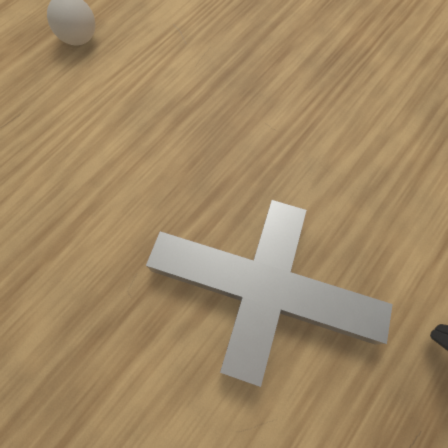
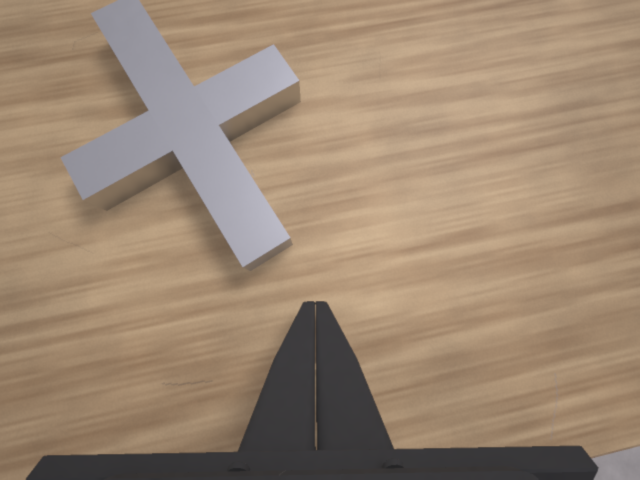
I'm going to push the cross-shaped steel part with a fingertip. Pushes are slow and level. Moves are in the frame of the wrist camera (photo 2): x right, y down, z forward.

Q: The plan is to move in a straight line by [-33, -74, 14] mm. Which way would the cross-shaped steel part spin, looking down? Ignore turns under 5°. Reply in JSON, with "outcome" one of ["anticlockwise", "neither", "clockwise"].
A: {"outcome": "anticlockwise"}

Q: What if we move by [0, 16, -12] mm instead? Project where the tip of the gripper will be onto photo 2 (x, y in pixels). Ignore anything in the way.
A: [314, 347]
